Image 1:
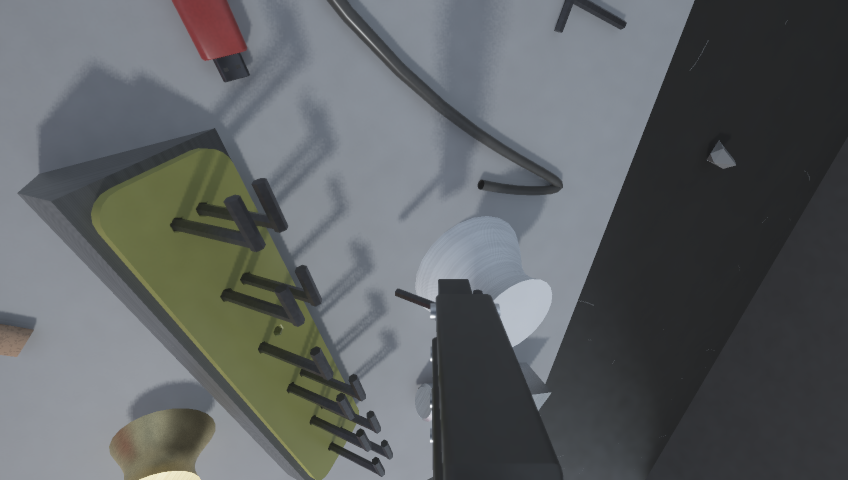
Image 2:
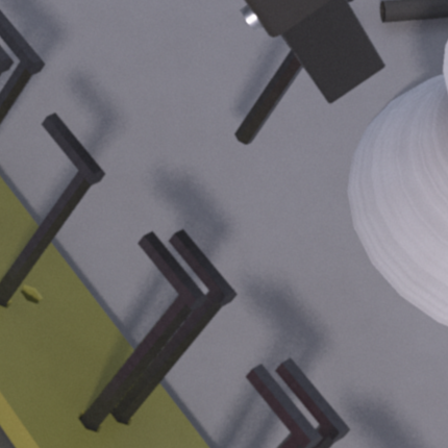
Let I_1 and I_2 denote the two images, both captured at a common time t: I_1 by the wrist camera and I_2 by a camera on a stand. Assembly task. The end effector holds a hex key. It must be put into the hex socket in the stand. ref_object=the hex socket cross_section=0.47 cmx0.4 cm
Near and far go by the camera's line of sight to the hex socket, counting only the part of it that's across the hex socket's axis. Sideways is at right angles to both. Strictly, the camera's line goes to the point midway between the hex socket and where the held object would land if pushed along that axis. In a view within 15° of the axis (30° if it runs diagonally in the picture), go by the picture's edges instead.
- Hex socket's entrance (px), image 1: (278, 330)
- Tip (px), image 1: (396, 292)
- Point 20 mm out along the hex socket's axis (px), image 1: (313, 343)
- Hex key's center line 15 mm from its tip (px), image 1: (424, 302)
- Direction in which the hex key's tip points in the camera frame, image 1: [-0.84, -0.23, 0.49]
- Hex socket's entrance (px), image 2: (31, 294)
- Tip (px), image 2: (242, 139)
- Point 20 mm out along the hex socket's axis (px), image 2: (83, 222)
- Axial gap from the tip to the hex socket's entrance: 40.6 mm
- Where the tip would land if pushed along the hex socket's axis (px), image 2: (136, 277)
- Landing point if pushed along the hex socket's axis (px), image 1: (326, 274)
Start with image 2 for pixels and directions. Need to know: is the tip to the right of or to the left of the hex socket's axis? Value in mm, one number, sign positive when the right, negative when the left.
+15.3
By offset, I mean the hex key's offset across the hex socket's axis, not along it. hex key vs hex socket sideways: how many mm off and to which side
15.3 mm, right
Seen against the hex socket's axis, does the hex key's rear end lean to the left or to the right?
Left
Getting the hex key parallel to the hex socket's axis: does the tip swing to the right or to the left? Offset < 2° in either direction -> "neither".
Left
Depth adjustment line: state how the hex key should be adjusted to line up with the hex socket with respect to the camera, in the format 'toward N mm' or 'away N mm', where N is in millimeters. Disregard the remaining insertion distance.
toward 31.3 mm
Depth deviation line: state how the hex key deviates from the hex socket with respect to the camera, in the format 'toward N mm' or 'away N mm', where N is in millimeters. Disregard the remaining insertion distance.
away 31.3 mm
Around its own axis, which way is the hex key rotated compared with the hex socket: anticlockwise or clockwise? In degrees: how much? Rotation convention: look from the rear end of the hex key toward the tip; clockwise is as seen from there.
Clockwise, 18°
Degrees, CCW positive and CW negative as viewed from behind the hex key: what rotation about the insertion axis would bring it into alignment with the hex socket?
18°
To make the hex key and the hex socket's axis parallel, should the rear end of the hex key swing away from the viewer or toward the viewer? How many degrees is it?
Away, 6°
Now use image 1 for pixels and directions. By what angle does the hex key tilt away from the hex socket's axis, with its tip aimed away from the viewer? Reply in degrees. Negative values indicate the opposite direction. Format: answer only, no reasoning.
+4
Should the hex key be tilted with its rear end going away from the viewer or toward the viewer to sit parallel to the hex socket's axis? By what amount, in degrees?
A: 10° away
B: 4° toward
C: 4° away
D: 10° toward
C
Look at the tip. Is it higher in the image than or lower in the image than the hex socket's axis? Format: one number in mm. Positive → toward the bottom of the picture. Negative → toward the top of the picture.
-30.3
